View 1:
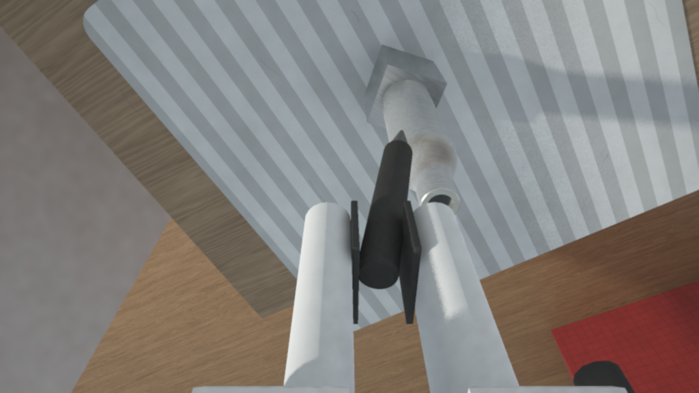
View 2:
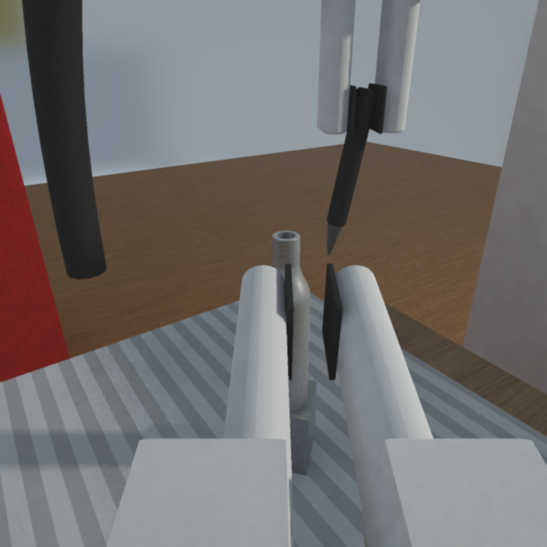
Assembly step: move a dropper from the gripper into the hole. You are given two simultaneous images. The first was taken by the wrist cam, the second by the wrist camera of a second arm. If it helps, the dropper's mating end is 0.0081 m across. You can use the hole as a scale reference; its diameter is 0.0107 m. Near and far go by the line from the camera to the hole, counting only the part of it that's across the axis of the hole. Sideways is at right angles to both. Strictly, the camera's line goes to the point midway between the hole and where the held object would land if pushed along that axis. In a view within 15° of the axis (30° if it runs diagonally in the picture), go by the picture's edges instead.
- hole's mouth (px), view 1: [440, 205]
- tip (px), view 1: [401, 131]
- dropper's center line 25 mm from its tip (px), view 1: [396, 163]
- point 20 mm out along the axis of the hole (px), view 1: [450, 235]
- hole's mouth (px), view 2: [286, 235]
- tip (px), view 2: [328, 254]
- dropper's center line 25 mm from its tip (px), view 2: [339, 207]
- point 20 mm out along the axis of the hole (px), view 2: [286, 201]
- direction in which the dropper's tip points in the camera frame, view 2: [-0.17, 0.90, 0.40]
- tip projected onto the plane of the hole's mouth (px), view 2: [328, 257]
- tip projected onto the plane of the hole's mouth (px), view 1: [401, 130]
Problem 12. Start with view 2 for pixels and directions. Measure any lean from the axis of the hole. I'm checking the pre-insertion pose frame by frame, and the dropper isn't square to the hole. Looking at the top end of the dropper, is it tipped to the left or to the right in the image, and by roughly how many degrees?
To the right, about 10°
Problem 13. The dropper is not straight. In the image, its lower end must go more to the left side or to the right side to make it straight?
right
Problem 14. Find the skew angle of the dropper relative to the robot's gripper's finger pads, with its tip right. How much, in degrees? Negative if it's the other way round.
-10
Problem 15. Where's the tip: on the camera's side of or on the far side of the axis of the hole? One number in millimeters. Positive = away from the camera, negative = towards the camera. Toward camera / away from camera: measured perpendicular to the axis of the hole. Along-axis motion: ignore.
-29.3
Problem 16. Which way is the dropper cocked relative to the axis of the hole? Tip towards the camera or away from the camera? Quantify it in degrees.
2 deg towards
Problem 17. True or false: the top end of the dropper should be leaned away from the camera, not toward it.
False
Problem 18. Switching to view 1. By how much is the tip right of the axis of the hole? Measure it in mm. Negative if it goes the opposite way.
-5.7
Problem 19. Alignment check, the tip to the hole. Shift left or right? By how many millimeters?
5.7 mm right
